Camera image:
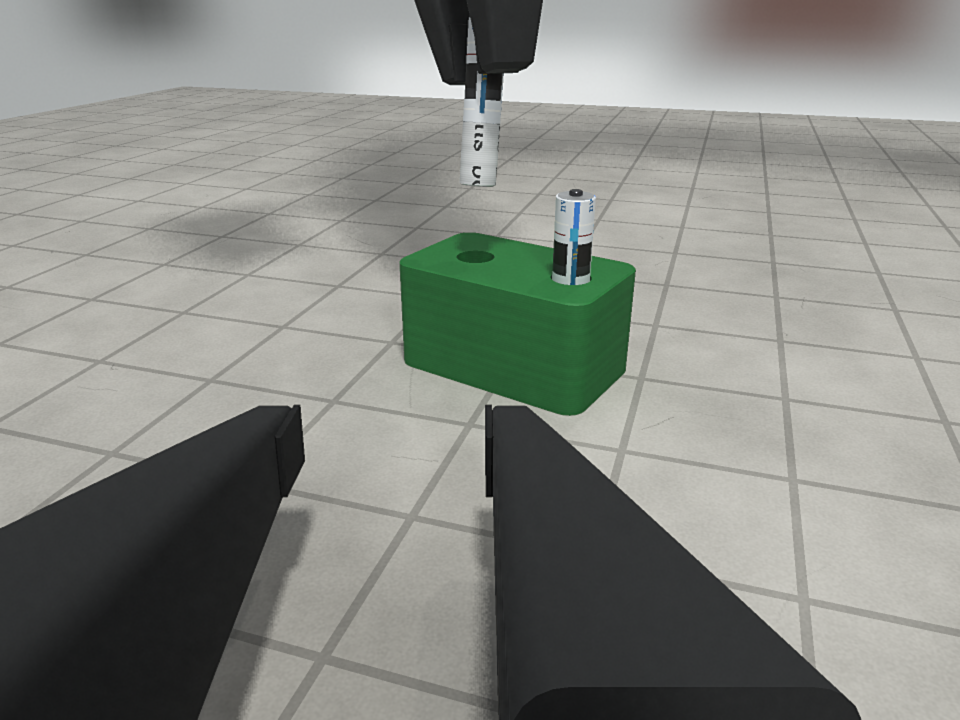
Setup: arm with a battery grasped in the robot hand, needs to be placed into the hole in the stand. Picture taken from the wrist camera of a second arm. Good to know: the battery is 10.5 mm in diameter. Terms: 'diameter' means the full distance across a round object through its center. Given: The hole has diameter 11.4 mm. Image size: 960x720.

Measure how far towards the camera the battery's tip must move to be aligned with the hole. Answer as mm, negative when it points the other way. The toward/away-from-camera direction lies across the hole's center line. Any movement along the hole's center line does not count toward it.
0.3
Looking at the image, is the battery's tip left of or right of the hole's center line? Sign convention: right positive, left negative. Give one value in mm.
0.6
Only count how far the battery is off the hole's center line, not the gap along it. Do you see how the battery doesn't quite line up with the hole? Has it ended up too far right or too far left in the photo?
It's ended up too far right.
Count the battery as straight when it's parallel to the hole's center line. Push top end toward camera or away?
toward
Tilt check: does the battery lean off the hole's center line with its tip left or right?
Left
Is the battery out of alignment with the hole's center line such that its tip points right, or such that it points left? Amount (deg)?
4 degrees left
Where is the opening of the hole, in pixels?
[475, 256]
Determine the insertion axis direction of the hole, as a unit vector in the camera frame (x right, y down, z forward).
[0.00, 0.89, 0.45]
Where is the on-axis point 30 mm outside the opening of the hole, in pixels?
[475, 154]
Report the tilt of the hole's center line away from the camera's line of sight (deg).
71
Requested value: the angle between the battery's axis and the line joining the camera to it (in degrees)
86
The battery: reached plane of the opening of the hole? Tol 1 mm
No
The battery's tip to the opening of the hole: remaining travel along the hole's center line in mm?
21.4 mm
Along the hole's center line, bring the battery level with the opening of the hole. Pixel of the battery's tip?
[477, 256]
